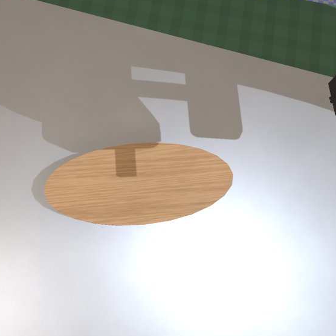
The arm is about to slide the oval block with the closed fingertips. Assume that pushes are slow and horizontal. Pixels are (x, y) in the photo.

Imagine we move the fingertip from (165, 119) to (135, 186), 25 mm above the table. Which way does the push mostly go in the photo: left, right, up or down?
down

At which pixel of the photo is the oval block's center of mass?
(135, 185)

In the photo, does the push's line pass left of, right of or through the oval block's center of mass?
Through it

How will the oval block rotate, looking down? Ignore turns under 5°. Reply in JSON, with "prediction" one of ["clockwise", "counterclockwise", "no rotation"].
{"prediction": "no rotation"}
